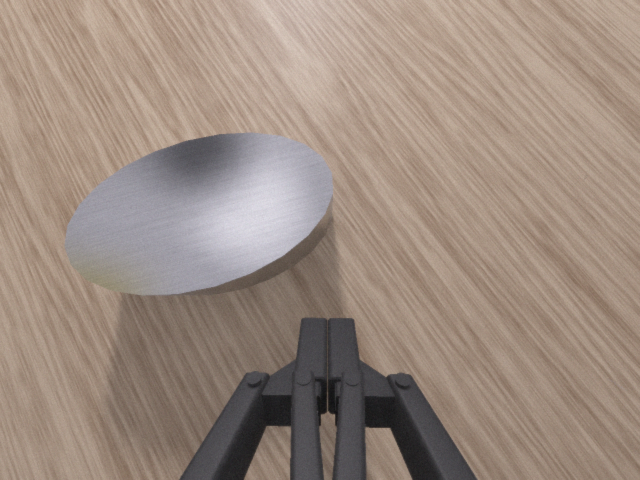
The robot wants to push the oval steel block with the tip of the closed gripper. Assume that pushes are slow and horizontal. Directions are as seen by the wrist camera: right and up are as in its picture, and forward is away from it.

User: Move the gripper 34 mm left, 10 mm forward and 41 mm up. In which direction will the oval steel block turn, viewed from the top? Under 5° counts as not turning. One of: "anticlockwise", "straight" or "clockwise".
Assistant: anticlockwise

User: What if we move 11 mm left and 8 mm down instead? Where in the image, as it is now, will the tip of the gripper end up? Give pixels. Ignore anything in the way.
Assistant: (302, 352)

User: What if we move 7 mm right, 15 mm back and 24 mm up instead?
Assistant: (346, 280)
